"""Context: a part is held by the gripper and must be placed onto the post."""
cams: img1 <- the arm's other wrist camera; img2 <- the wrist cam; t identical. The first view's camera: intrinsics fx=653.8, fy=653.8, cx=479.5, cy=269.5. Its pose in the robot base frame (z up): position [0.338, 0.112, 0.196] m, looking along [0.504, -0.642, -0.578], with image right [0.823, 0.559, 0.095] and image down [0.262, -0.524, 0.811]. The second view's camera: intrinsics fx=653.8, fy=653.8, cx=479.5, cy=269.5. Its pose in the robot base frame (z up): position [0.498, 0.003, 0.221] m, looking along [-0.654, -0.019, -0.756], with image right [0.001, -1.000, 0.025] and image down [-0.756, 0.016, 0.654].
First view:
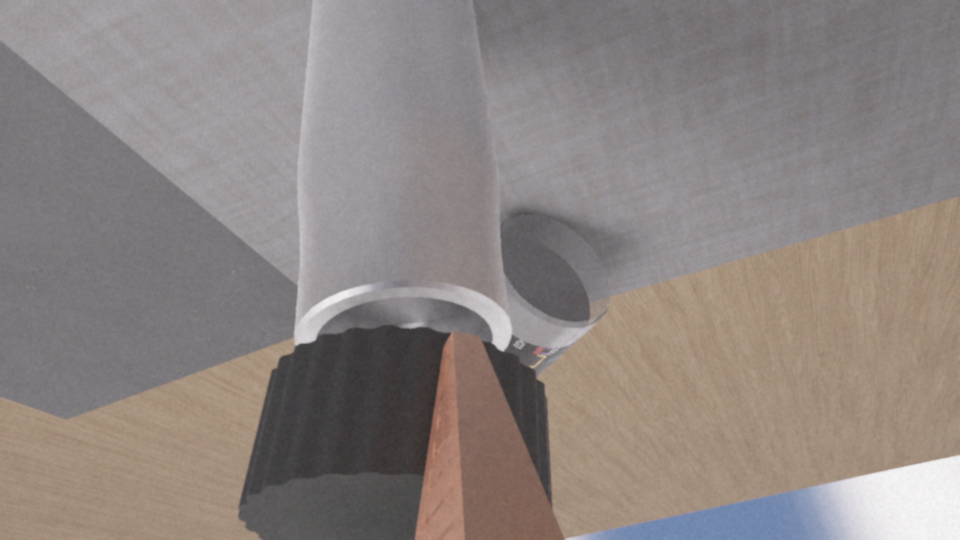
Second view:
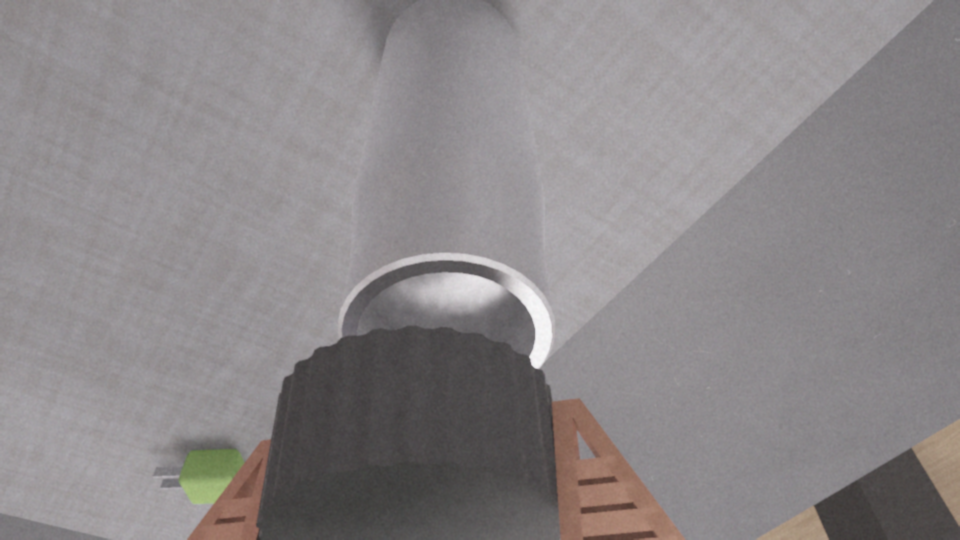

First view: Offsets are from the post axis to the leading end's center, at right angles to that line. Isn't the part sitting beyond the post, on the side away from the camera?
No

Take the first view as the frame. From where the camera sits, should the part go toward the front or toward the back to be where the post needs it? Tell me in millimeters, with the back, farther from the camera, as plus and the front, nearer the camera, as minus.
+6 mm

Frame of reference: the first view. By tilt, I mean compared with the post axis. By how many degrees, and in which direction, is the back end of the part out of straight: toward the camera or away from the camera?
2°, toward the camera

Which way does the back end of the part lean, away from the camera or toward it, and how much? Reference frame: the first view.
Toward the camera, 2 degrees.

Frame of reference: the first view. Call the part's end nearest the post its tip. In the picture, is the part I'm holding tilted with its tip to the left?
No
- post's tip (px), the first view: (405, 345)
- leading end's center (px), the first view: (410, 399)
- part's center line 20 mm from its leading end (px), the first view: (400, 507)
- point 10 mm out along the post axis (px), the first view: (406, 389)
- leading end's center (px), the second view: (417, 407)
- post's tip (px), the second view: (447, 339)
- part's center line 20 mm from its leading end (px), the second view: (416, 510)
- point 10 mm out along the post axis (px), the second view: (446, 377)
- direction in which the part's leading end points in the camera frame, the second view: [-0.06, -0.74, 0.67]
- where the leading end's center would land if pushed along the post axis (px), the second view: (420, 348)
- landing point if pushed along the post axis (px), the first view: (407, 330)
